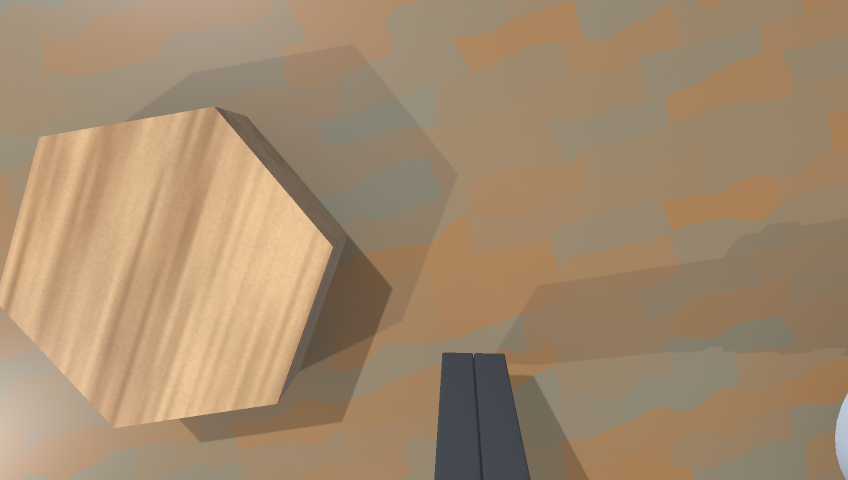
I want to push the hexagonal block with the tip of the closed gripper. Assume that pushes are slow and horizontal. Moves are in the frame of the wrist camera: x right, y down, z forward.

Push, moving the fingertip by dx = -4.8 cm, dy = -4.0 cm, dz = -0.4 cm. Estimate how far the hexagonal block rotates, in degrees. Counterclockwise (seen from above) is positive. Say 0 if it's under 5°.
21

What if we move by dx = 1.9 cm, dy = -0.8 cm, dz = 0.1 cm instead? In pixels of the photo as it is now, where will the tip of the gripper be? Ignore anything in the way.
(545, 342)
